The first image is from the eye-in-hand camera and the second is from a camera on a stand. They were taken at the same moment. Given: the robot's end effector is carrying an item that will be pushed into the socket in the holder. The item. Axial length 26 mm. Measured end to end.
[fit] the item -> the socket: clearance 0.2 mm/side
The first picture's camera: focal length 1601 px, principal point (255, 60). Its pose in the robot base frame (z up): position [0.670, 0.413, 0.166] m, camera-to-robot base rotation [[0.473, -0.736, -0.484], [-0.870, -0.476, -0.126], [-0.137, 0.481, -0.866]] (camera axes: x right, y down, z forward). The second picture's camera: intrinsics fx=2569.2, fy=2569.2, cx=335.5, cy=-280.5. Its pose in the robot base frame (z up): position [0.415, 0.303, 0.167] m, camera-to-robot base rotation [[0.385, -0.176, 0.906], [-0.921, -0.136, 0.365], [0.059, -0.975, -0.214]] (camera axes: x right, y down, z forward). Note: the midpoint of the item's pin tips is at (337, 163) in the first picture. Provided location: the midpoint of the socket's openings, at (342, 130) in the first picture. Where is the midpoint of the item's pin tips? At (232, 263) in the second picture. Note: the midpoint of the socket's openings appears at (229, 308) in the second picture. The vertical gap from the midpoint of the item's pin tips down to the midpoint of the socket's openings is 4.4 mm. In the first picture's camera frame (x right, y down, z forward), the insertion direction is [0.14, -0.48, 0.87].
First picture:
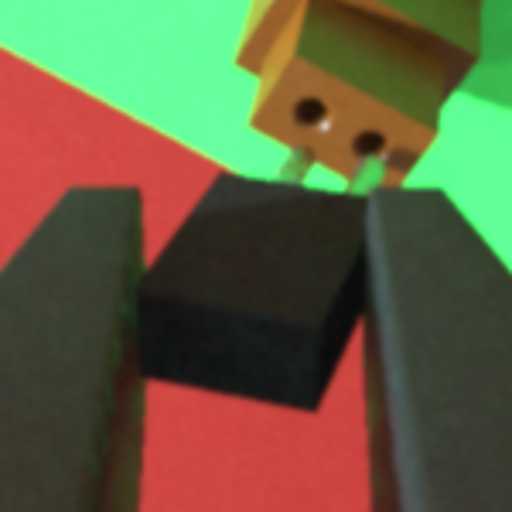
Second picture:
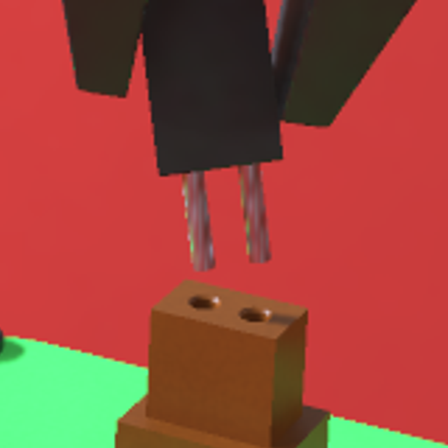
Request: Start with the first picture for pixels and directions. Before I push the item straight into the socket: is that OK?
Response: Not yet. Swing the item's rear end 9.9 degrees right and 5.7 degrees away from the camera, pivoting on its tip. Roll it 28.1 degrees clockwise, as seen from its rear end. Then slide it straight in.
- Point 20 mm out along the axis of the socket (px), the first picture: (313, 295)
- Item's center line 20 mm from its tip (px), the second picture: (206, 47)
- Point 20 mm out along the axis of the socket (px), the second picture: (241, 99)
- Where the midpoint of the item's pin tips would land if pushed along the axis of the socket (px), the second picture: (230, 308)
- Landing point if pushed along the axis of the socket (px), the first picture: (342, 131)
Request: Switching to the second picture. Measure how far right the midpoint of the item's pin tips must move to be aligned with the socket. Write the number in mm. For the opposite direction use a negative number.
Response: 0.0
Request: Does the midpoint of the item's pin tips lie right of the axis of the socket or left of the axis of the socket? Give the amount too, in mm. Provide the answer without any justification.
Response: 0.0 mm
